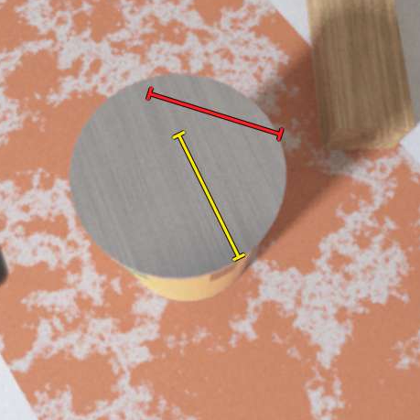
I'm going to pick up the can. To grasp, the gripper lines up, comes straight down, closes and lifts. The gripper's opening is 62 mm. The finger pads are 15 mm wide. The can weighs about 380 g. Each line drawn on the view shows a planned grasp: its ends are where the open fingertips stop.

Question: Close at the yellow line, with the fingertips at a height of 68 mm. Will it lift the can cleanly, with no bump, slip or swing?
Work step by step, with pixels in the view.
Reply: Open fingertips: [178, 134] and [238, 257]
Way in: a finger hits the can at [175, 74].
Answer: No
